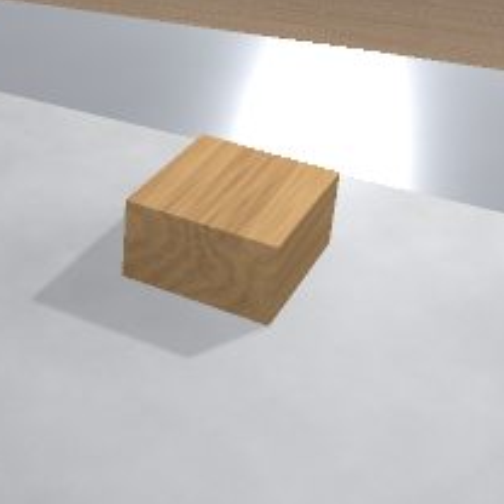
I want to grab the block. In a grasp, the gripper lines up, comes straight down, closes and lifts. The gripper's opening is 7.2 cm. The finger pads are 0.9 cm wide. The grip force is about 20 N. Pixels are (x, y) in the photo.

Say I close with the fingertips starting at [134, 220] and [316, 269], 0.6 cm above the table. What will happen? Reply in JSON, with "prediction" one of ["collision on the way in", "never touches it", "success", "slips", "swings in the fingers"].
{"prediction": "success"}
